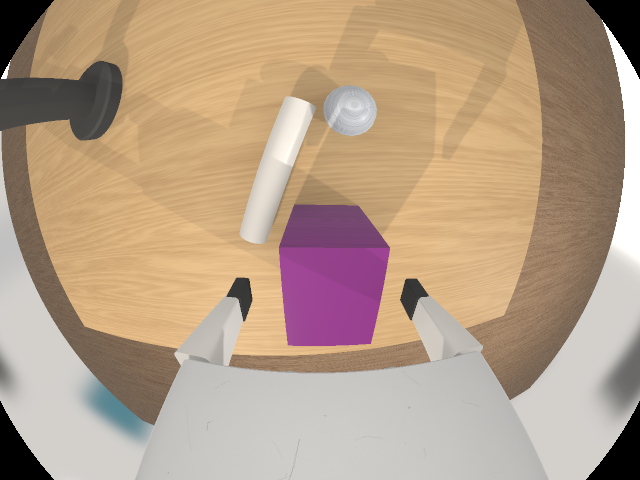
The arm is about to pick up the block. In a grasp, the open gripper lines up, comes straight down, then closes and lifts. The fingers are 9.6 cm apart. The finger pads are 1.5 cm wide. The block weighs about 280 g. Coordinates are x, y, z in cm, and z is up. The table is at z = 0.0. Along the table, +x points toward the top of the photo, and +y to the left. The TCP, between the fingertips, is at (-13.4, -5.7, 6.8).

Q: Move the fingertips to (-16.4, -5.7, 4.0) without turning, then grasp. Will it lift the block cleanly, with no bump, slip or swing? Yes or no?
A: Yes

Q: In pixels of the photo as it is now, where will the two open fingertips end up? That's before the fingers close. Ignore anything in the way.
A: (265, 300) and (384, 300)

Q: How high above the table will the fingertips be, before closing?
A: 4.0 cm
